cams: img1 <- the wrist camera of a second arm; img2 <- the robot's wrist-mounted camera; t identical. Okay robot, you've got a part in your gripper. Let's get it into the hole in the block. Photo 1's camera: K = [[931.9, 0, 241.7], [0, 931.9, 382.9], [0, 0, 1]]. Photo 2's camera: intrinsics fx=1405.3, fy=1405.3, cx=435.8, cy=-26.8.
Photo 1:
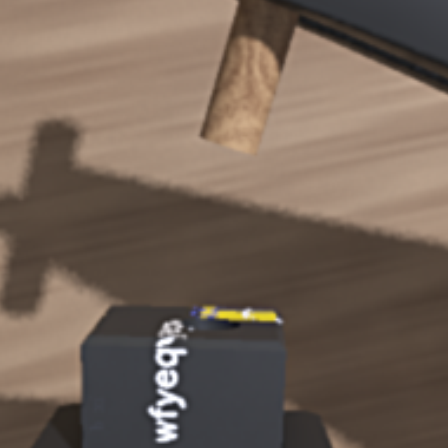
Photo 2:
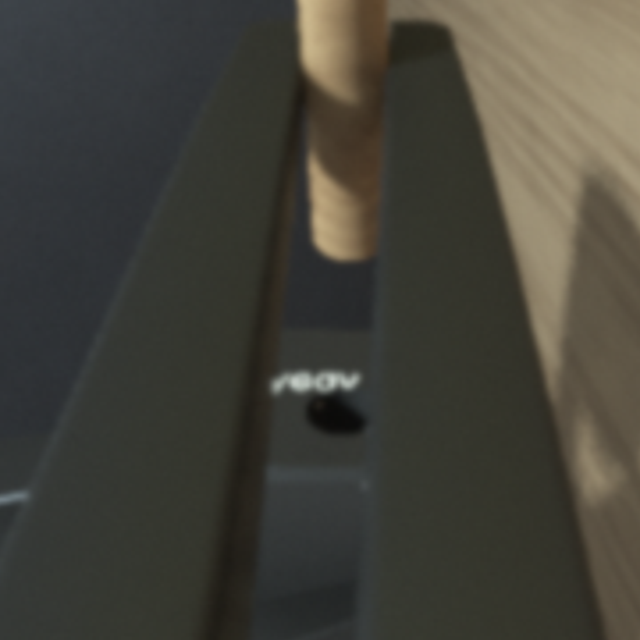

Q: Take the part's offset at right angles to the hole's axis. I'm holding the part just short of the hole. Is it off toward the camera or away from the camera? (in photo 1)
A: It's off away from the camera.
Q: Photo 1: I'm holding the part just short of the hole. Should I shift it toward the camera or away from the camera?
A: I should shift it toward the camera.
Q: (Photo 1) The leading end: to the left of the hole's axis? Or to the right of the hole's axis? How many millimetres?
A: right, 1.8 mm
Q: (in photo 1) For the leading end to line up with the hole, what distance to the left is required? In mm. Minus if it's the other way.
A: 1.8
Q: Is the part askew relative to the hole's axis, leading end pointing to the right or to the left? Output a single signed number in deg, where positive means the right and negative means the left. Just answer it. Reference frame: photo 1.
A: -16
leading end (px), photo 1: (227, 146)
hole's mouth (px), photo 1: (210, 323)
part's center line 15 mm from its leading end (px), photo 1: (262, 29)
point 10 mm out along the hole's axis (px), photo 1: (211, 250)
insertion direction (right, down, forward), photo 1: [-0.03, 0.96, 0.28]
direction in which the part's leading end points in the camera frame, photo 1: [-0.30, 0.92, 0.27]
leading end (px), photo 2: (352, 231)
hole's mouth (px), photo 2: (343, 410)
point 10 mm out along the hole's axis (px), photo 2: (342, 333)
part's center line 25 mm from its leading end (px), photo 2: (344, 40)
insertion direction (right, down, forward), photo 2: [-0.01, 0.94, 0.35]
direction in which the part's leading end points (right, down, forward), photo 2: [-0.01, 0.81, 0.59]
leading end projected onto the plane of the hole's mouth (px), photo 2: (354, 421)
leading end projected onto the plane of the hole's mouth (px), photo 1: (223, 321)
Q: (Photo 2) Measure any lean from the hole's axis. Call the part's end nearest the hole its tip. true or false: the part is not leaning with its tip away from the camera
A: false
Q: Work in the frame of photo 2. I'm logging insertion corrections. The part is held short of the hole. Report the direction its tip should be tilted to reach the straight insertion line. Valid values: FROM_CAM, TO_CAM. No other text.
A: TO_CAM
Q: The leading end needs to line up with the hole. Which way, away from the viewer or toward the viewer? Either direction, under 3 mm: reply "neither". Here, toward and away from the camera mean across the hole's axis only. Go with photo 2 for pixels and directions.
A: neither
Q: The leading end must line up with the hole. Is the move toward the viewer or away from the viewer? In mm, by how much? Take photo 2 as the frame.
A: away, 1.8 mm
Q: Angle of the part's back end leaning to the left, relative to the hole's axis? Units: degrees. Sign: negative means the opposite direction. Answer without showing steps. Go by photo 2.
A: 1
